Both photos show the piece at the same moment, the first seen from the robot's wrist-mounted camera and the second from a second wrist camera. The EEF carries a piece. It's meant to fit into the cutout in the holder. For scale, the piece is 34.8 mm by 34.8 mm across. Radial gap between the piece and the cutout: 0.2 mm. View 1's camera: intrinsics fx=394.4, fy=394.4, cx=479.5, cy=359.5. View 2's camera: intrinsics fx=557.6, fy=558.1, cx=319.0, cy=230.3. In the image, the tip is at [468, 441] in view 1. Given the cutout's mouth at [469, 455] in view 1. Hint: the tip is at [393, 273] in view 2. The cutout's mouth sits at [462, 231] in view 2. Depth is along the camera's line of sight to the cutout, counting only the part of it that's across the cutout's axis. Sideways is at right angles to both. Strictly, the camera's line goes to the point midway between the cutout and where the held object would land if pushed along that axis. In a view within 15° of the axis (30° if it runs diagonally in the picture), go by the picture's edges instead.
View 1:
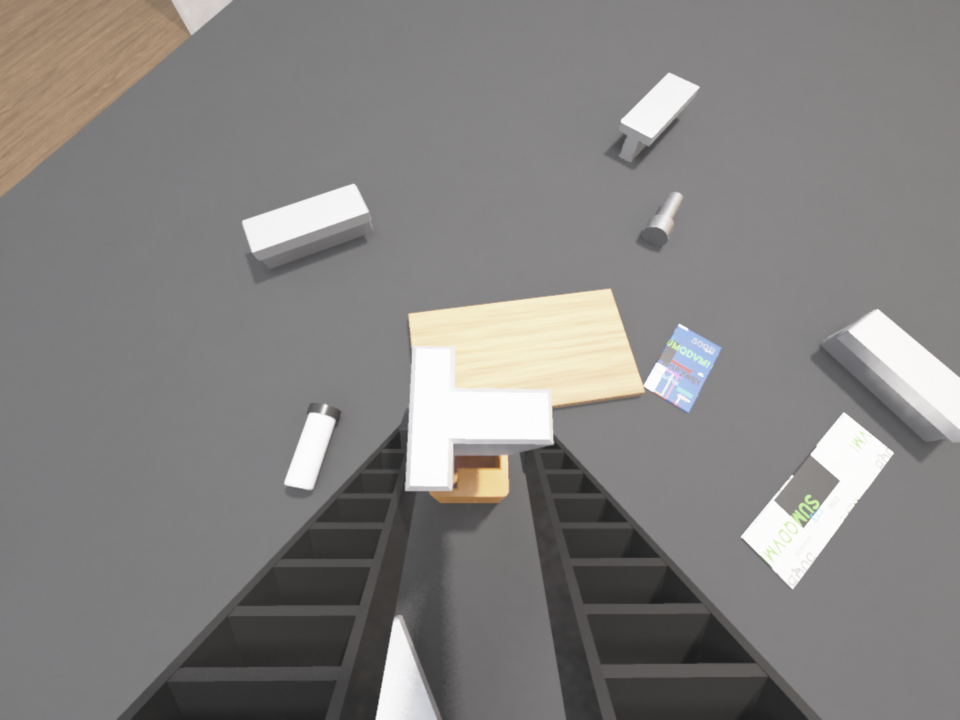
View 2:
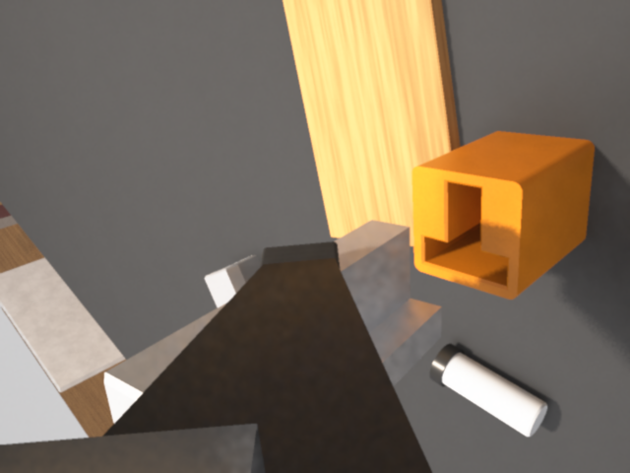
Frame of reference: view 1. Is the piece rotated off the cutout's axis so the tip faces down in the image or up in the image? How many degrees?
8 degrees up
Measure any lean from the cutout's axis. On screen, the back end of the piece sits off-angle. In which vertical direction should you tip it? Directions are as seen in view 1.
Up
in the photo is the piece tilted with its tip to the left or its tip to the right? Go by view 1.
left
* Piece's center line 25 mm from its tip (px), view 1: [470, 437]
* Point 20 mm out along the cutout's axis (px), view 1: [468, 449]
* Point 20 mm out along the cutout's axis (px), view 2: [430, 250]
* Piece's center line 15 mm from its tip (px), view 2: [367, 291]
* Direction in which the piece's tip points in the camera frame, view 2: [0.60, -0.32, 0.73]
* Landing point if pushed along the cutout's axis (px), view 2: [462, 230]
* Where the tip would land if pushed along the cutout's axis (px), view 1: [469, 455]
